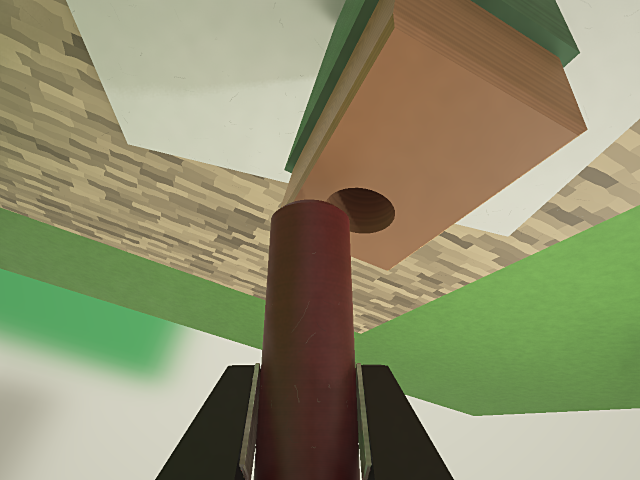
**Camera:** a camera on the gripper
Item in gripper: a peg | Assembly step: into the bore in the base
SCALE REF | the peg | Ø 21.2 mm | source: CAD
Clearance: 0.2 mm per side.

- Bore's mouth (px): [359, 212]
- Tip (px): [310, 216]
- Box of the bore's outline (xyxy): [324, 187, 395, 233]
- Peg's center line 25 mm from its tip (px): [309, 305]
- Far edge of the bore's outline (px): [353, 232]
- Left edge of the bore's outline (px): [324, 205]
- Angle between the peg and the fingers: 27°
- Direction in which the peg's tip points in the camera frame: [0.00, -0.91, 0.42]
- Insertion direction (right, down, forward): [0.19, -0.81, 0.55]
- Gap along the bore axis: 10 mm
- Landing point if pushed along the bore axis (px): [317, 189]
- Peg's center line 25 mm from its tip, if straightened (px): [288, 298]

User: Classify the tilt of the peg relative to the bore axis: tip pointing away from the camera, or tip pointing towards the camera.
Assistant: Towards

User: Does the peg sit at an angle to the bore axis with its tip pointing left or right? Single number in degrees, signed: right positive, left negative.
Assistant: -12

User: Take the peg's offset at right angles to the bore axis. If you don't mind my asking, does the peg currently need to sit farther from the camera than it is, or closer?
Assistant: farther
